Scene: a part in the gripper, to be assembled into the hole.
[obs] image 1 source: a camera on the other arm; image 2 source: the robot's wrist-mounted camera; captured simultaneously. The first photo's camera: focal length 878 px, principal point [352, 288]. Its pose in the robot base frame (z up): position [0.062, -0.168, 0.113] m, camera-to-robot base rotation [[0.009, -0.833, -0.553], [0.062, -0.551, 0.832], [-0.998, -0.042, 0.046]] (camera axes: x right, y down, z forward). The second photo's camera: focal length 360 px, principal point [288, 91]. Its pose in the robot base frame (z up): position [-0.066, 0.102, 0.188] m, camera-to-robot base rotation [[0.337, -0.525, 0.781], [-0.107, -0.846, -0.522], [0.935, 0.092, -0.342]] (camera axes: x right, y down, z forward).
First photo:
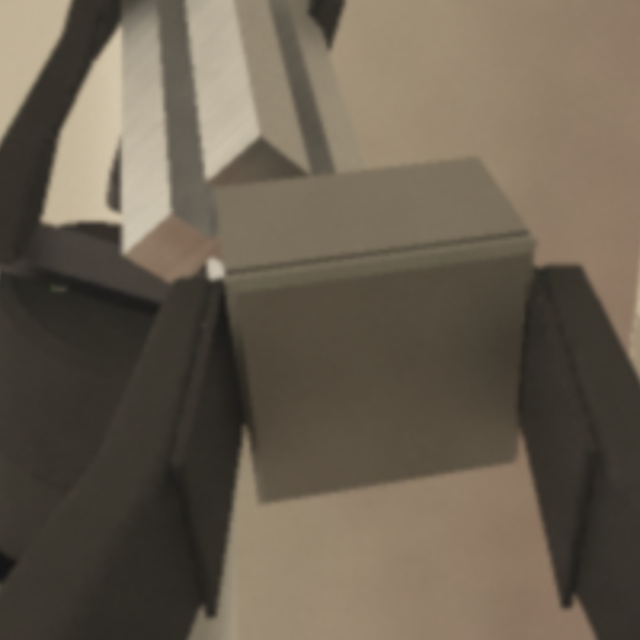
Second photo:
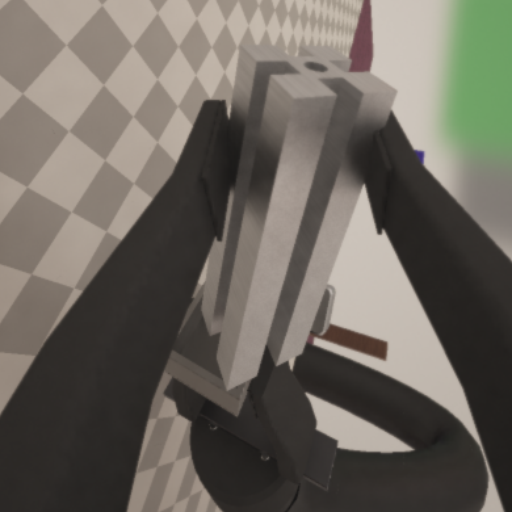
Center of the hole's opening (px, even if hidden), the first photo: [354, 281]
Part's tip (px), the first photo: [259, 245]
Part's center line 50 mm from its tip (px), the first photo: [231, 78]
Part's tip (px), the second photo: [250, 330]
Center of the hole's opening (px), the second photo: [223, 328]
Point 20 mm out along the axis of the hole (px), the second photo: [223, 307]
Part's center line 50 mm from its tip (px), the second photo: [272, 239]
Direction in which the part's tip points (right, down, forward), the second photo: [-0.20, 0.88, 0.42]
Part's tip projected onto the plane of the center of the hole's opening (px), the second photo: [248, 346]
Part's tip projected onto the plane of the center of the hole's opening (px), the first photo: [268, 299]
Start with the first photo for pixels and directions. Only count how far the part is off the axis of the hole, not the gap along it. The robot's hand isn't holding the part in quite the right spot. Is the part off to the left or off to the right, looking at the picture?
It's off to the left.
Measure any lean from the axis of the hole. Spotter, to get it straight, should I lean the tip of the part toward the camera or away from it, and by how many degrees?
Toward the camera, 11°
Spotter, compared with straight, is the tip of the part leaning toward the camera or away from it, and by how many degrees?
Away from the camera, 11°
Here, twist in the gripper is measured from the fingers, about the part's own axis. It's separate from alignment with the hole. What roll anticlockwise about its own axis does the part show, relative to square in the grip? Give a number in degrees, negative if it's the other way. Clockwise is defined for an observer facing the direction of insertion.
28
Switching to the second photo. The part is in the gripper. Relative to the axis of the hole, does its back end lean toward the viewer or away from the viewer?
Away
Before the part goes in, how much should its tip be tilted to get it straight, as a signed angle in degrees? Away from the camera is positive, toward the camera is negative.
+10°
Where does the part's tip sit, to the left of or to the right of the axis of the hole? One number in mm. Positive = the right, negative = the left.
11.0
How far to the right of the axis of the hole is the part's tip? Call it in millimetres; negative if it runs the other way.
11.0
